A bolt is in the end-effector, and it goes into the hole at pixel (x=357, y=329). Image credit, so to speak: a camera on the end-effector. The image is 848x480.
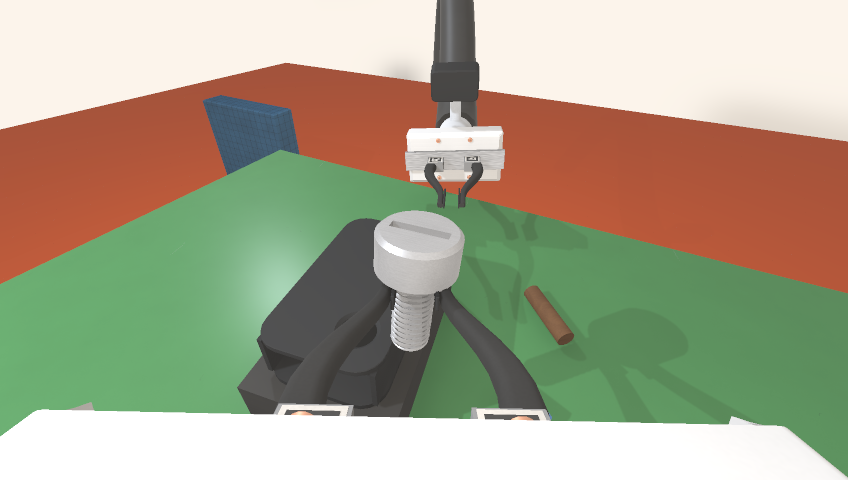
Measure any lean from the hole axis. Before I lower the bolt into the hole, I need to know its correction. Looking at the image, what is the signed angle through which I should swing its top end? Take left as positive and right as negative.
4°

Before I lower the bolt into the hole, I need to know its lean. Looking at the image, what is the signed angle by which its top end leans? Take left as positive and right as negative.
-4°

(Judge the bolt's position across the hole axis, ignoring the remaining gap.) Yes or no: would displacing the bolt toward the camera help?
No

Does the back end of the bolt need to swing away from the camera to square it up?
No

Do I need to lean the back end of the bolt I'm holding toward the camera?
Yes.

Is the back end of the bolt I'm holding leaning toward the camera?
No.

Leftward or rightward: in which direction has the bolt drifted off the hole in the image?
Rightward
